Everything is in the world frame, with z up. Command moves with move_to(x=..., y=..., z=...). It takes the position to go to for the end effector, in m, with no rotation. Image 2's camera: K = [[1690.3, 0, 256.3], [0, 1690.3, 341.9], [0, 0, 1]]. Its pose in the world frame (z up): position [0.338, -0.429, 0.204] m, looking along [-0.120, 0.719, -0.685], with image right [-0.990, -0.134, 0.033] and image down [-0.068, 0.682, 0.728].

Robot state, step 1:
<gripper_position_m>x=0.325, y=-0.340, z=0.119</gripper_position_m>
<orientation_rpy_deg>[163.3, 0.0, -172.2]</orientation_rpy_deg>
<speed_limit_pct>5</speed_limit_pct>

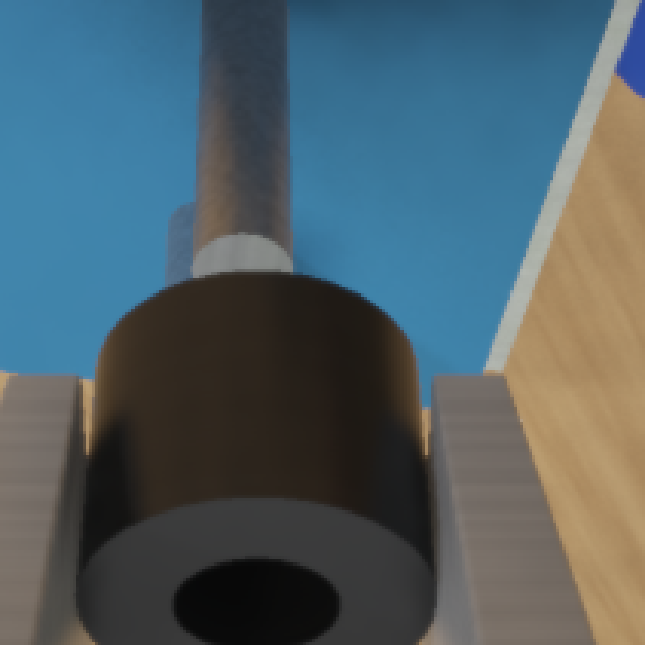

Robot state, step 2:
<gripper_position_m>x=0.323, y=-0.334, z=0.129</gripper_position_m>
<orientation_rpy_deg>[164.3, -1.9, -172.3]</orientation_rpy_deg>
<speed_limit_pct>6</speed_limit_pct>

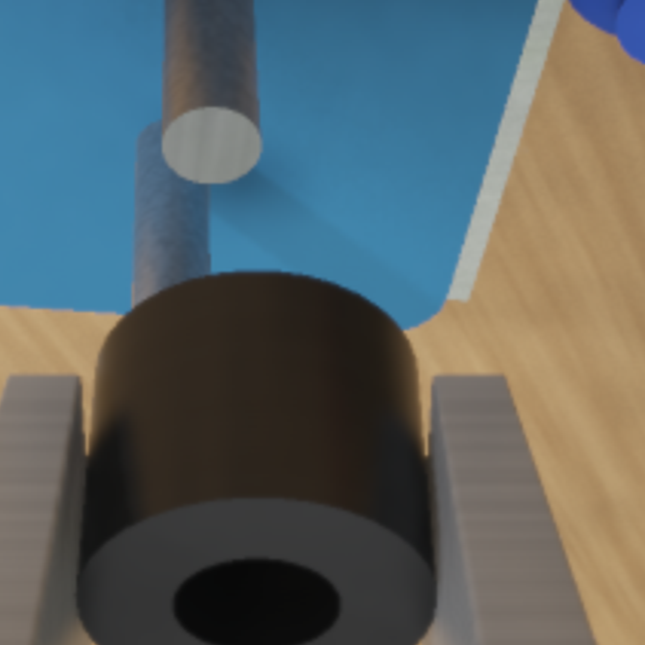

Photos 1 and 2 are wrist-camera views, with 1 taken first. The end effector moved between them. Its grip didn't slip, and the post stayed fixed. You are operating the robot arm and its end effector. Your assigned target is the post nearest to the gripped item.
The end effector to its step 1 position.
move_to(x=0.325, y=-0.340, z=0.119)
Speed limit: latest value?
6%
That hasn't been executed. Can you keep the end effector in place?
move_to(x=0.323, y=-0.334, z=0.129)
